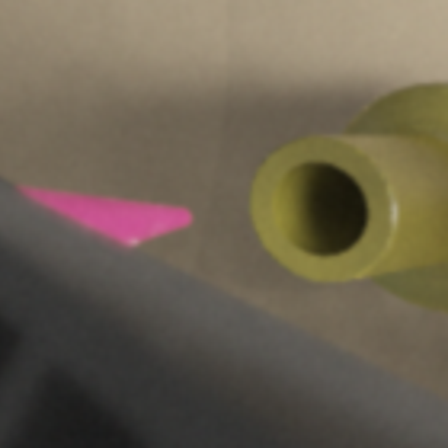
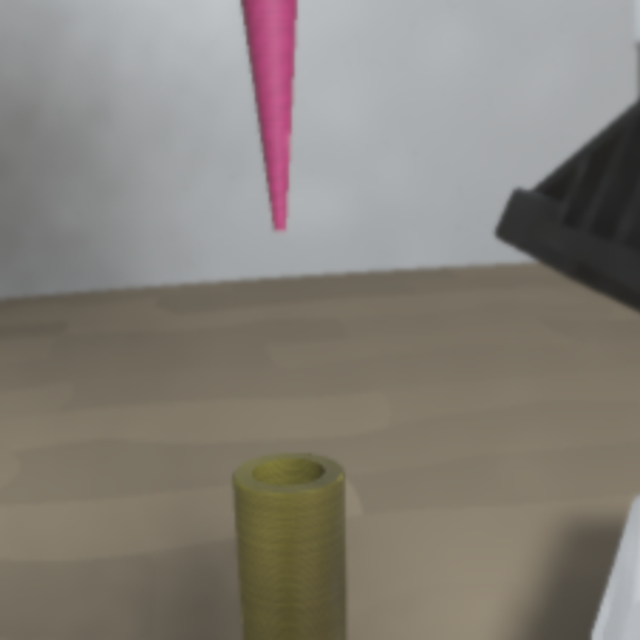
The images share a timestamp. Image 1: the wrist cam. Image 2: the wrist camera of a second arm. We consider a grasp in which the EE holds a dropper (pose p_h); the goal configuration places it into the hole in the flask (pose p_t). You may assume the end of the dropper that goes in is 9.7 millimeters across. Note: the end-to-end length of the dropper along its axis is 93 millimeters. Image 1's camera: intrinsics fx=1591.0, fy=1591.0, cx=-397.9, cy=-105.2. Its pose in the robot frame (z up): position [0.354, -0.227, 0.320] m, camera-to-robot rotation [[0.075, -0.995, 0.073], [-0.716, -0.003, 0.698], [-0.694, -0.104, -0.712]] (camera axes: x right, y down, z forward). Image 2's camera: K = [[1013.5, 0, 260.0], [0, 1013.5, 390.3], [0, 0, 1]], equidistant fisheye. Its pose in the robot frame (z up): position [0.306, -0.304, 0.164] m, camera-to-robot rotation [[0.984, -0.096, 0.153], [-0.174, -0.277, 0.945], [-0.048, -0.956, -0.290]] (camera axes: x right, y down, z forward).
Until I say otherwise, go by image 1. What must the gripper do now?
It's lined up and straight, so push it straight in.
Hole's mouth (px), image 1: (319, 208)
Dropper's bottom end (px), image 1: (182, 217)
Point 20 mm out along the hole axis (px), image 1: (258, 214)
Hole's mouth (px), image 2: (288, 471)
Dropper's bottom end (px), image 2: (279, 230)
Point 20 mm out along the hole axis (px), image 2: (283, 356)
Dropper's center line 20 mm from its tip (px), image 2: (274, 103)
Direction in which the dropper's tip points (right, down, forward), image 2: [0.05, 0.96, 0.29]
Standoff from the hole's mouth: 40.4 mm
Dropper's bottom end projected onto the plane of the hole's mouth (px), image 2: (290, 470)
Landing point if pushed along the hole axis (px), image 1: (315, 204)
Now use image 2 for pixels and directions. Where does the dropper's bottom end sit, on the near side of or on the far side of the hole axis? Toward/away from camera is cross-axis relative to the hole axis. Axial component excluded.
Far side
